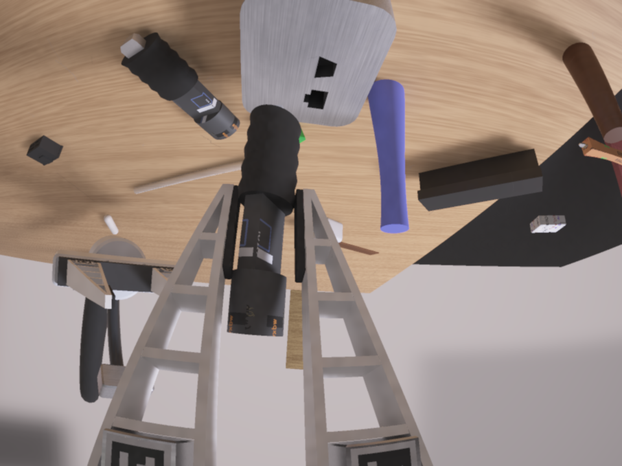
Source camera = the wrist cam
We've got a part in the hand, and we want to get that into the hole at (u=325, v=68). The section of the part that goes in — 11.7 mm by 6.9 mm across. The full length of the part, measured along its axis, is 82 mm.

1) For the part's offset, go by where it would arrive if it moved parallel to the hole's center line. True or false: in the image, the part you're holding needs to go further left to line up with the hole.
False
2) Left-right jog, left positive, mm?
-16.8 mm
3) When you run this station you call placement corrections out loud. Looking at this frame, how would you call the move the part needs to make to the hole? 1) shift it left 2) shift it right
2
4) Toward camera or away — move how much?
10.8 mm toward the camera.
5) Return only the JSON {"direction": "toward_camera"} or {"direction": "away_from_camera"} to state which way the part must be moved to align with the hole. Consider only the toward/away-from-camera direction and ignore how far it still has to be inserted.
{"direction": "toward_camera"}
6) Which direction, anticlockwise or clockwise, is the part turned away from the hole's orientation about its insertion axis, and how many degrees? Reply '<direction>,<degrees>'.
anticlockwise,26
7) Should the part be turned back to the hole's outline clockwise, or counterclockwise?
clockwise
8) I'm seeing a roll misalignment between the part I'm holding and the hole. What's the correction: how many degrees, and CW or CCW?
26° CW
